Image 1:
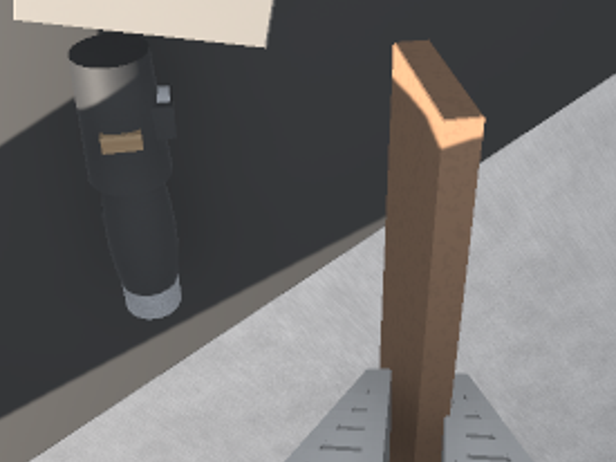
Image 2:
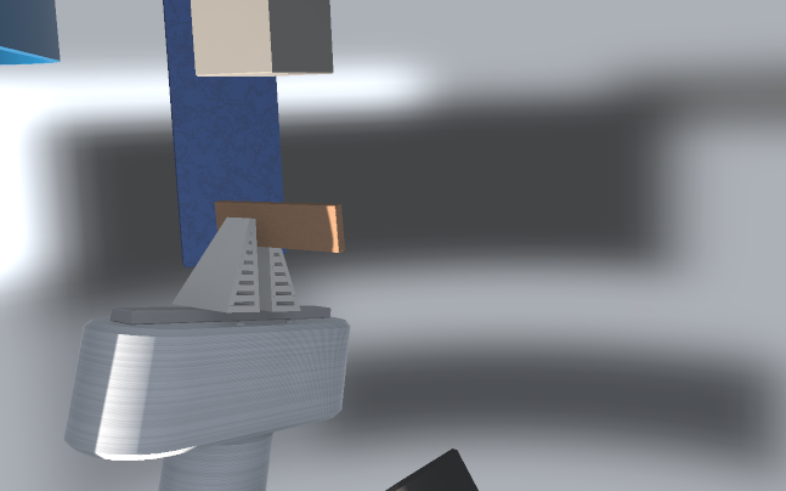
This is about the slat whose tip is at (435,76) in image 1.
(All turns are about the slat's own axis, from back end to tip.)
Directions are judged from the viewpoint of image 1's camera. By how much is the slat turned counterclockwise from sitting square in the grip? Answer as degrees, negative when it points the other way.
17

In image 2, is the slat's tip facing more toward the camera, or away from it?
Toward
